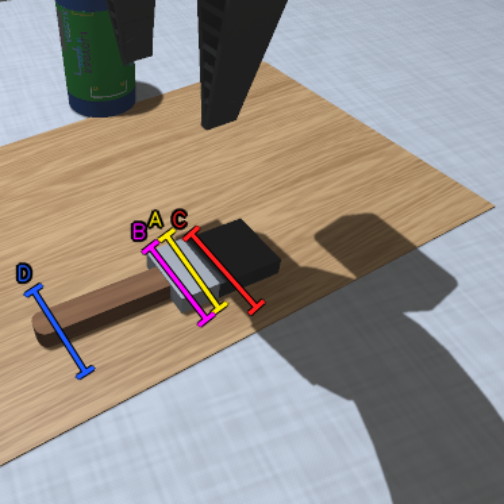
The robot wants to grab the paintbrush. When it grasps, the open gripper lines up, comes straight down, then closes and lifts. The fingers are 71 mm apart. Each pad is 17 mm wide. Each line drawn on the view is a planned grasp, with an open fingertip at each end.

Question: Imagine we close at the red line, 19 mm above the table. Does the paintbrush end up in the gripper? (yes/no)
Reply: no
